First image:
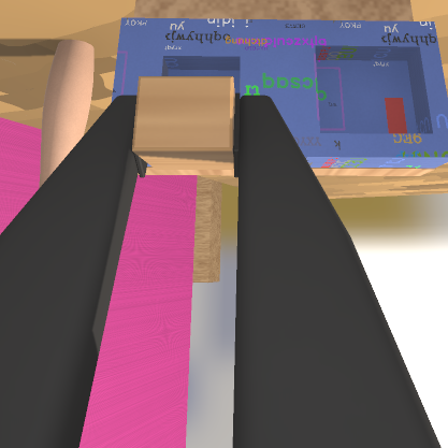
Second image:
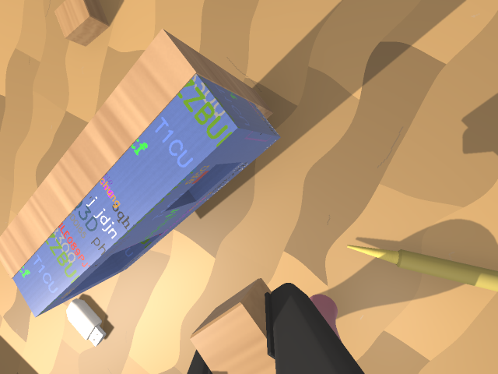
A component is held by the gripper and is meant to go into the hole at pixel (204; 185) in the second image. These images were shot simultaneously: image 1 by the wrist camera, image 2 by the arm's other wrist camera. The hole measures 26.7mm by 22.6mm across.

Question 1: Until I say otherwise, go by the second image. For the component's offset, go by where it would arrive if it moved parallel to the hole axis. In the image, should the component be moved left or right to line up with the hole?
Right
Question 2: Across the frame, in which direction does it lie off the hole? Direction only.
left
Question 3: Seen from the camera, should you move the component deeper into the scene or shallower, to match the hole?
Deeper
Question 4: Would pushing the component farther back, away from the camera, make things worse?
No
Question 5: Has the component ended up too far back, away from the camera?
No
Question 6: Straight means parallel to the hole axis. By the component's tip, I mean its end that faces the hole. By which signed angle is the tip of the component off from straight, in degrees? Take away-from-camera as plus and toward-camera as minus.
+2°
